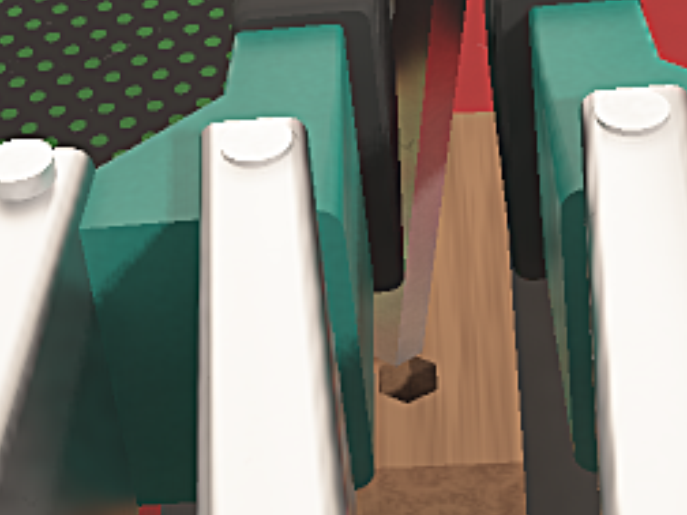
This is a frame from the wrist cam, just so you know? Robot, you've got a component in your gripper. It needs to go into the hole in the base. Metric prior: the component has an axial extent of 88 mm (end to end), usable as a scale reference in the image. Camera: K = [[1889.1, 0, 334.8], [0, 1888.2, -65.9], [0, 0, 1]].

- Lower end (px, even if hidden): (394, 339)

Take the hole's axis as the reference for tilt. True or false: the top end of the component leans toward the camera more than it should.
True

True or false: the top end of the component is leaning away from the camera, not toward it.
False
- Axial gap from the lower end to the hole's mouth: 4 mm

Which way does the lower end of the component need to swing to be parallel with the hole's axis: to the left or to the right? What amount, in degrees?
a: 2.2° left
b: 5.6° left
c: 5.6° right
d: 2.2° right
c
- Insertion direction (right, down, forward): [0.10, 0.82, 0.56]
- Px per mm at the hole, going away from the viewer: 6.6

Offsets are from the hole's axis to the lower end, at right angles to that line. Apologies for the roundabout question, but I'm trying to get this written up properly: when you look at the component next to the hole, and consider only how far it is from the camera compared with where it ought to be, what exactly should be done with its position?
Move it closer to the camera

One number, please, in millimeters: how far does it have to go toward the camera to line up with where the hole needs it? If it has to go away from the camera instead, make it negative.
+2 mm
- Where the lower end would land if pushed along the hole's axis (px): (397, 364)
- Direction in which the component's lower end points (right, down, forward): [-0.02, 0.62, 0.78]
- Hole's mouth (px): (407, 378)
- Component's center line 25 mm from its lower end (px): (405, 230)
